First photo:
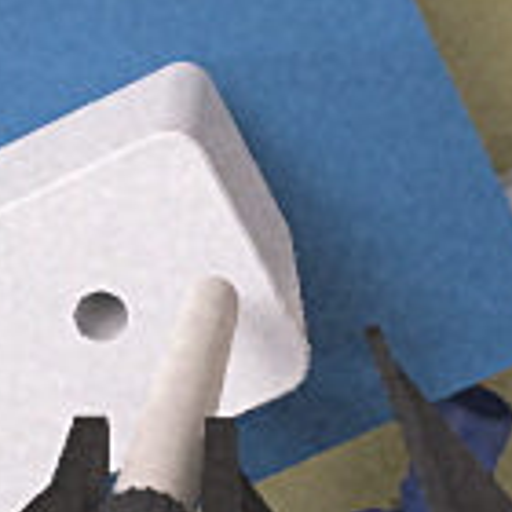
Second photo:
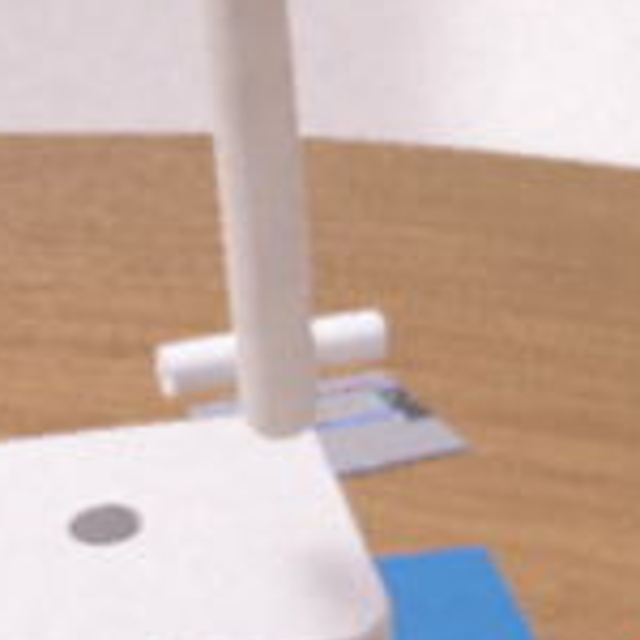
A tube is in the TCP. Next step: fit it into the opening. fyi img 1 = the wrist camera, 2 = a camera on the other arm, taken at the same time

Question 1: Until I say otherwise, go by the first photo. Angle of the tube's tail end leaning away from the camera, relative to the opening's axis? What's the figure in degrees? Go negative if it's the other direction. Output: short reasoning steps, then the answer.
If it were straight, the tube would be seen about 23° from end-on
It's seen about 19° from end-on
Its tail end leans 23 - 19 = 4° towards the camera, so its leading end points away from the camera
So: -4
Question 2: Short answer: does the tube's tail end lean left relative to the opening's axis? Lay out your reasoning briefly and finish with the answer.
Leading end at (214,295)
50 mm back along its center line: (171,443)
If it were straight, that would be at (209,480)
The difference has a component of 42.7 px left
At about 9.31 px/mm, that's 42.7 / 9.31 = 4.6 mm
Its tail end leans asin(4.6 / 50) = 5° that way, so its leading end points right
So: Yes
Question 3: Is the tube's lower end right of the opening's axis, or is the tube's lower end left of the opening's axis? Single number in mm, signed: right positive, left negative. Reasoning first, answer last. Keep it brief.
Leading end at (214,295), opening at (101,316)
Gap along the axis ≈ 9.3 mm
Pushed straight in, it lands at (215,272)
Its miss has a component of 106.1 px right
Scale that way ≈ 6.23 px/mm
Offset = 106.1 / 6.23 = 17.0 mm
So: 17.0
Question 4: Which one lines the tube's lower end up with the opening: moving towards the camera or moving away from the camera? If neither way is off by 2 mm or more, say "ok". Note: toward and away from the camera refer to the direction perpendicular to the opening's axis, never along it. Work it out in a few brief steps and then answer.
The first photo: leading end at (214,295), opening at (101,316)
The second photo: leading end at (282,438), opening at (105,524)
Let g be the gap along the axis, d the offset away from the first photo's camera, and s the offset to the right in the first photo
s ≈ 17.0 mm
In the first photo it looks -7.2 mm out along the axis: 0.42 g + 0.9 d - 0.1 s = -7.2
In the second photo it looks 6.9 mm out along the axis: 0.85 g - 0.43 d - 0.32 s = 6.9
Solving: g = 9.2 mm, d = -10.4 mm
So: Away
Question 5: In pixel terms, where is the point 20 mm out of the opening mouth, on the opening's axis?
(85,374)
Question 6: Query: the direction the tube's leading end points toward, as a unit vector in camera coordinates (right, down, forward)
[0.07, -0.12, 0.99]
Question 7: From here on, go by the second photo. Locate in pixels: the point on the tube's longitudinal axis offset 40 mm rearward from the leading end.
(249,60)
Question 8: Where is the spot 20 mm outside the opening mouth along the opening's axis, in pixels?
(85,361)
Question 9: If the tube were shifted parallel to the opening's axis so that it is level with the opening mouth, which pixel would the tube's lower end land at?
(284,511)
